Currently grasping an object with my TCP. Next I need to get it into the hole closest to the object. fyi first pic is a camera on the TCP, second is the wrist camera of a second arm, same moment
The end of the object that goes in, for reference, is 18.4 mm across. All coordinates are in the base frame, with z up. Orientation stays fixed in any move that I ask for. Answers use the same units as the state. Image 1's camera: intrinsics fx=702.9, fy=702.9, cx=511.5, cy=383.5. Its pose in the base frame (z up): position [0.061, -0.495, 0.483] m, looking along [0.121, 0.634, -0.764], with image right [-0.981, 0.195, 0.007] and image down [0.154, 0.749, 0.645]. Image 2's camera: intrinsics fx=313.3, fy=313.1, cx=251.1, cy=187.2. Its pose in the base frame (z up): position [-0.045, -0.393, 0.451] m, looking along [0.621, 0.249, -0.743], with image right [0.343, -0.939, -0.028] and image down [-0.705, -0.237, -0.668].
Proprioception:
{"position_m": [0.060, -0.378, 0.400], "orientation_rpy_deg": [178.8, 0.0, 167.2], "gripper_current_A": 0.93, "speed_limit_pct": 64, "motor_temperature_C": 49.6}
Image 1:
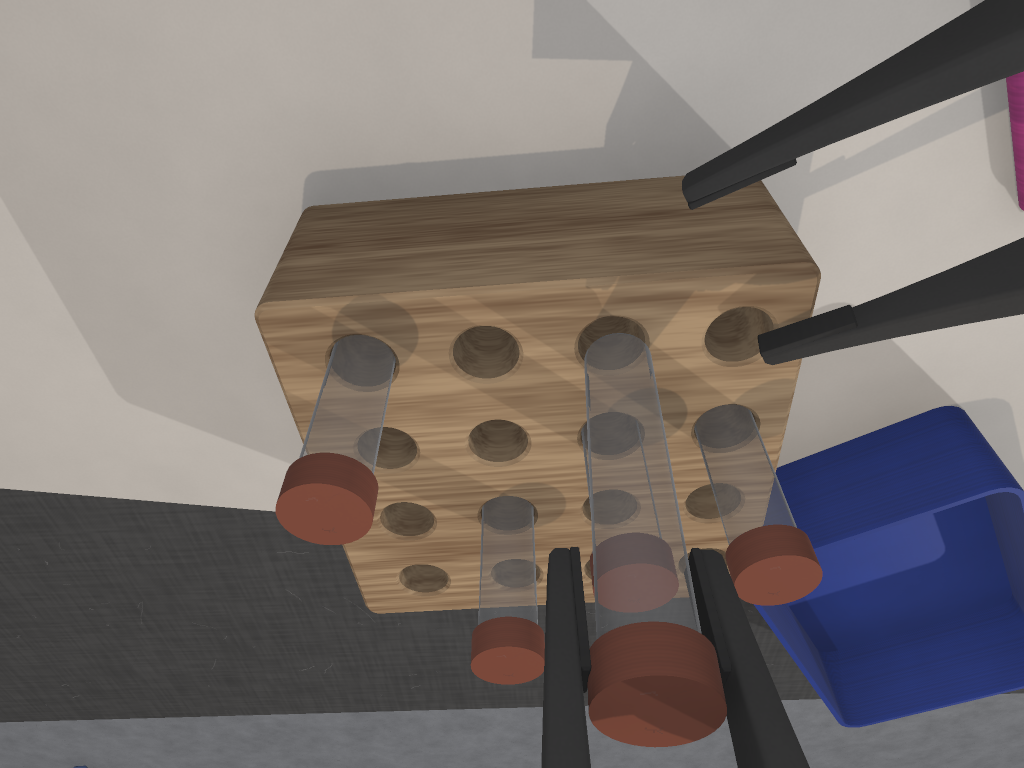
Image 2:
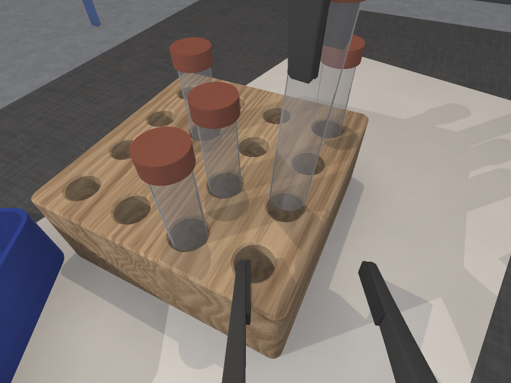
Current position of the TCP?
[0.060, -0.378, 0.400]
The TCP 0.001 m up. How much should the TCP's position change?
[0.000, 0.000, 0.001]
